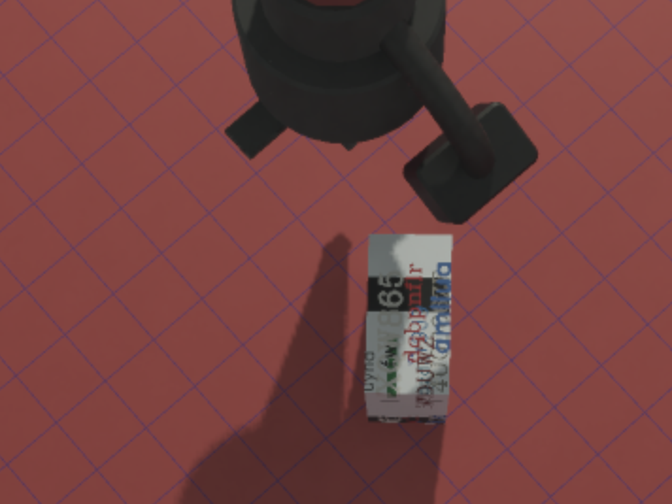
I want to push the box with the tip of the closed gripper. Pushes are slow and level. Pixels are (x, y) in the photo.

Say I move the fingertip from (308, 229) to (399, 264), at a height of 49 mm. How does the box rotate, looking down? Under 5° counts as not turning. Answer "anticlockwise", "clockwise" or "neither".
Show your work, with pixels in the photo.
In the photo, it goes mostly right.
The center of mass is at (408, 332). Projected to the push's height, it's at (408, 327).
The push's line passes above the center of mass.
Pushing right, above the center of mass, turns it clockwise.
Answer: clockwise
